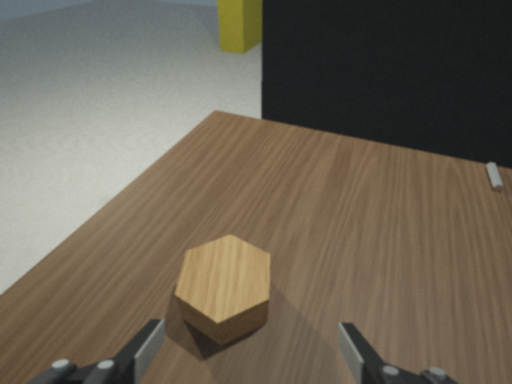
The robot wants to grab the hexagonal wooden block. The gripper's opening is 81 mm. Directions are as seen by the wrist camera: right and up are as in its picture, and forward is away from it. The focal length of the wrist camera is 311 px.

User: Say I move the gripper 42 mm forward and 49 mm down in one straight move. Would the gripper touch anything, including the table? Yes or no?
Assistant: No

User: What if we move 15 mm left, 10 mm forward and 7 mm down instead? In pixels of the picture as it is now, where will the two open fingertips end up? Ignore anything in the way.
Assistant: (140, 335) and (302, 338)

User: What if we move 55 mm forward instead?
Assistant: (189, 292) and (315, 294)

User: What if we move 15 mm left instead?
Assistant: (133, 330) and (306, 333)

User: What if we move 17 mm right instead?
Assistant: (200, 330) and (374, 333)

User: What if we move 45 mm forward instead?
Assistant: (186, 298) and (318, 300)

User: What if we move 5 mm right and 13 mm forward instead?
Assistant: (181, 319) and (340, 322)

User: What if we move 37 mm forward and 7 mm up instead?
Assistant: (183, 290) and (321, 293)
